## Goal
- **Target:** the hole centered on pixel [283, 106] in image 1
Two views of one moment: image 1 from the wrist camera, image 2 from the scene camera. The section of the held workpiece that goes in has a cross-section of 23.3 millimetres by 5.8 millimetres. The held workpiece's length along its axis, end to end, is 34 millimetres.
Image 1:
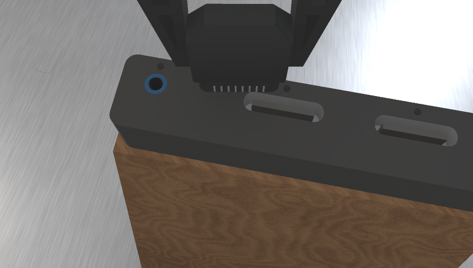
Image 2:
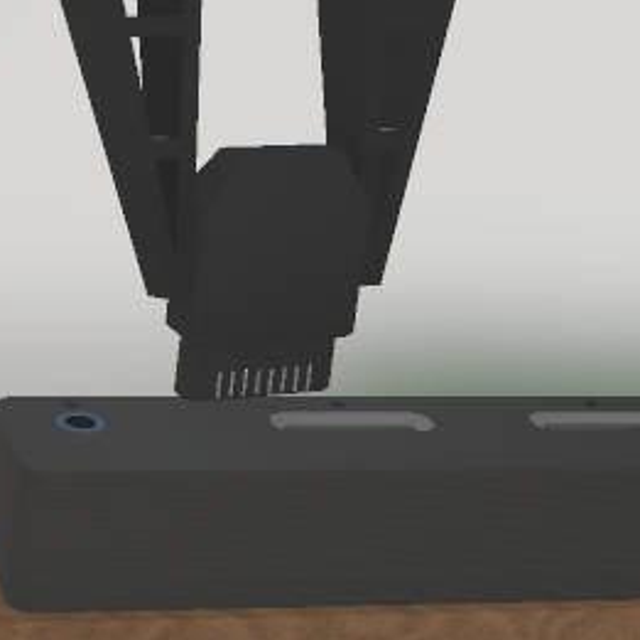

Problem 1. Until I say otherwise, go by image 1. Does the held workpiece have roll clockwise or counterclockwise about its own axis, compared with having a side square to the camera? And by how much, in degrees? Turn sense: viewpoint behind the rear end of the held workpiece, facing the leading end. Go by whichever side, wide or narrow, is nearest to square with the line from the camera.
0°
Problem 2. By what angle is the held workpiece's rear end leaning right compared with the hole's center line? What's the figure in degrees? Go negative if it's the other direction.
0
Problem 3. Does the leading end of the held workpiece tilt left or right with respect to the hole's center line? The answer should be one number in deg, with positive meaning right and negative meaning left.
0
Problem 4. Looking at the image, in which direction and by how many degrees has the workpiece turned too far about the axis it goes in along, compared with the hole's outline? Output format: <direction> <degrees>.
counterclockwise 11
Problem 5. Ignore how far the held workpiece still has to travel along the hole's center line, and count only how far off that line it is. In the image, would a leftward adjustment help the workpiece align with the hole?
No
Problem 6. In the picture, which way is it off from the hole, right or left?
left
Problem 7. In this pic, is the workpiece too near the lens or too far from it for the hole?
Too far
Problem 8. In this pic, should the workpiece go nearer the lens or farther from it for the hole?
Nearer
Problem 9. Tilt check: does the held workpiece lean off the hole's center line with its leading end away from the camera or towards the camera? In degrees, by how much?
1° towards
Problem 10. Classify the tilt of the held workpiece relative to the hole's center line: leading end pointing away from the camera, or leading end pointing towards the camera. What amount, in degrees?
1° towards
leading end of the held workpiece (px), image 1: [239, 83]
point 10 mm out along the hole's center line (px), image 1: [286, 92]
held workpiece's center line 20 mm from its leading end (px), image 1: [239, 46]
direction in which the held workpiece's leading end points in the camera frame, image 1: [0.00, 0.36, 0.93]
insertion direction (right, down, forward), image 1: [0.00, 0.35, 0.94]
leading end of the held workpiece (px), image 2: [252, 388]
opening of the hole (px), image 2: [352, 421]
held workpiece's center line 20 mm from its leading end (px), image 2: [269, 251]
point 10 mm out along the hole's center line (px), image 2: [361, 354]
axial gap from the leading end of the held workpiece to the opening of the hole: 0.0035 m
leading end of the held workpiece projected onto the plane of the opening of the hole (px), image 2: [249, 412]
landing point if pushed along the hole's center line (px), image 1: [239, 88]
